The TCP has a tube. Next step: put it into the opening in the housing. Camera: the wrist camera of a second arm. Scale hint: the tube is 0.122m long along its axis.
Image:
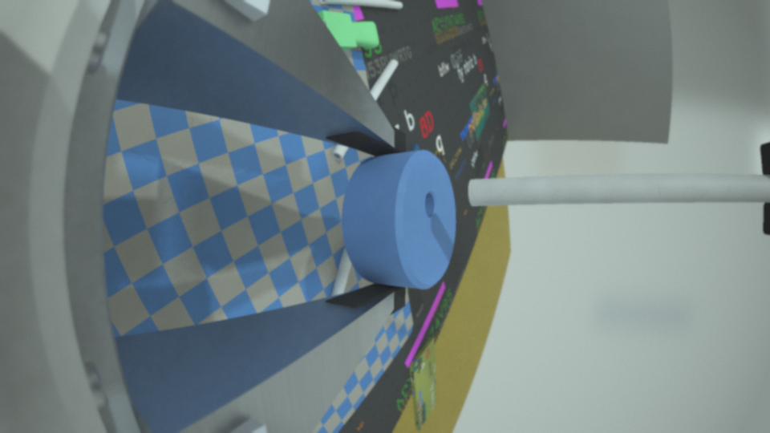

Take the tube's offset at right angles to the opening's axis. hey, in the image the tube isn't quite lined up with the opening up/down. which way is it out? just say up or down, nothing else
up
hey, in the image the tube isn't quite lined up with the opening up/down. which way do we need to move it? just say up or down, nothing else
down
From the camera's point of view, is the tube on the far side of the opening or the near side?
The near side
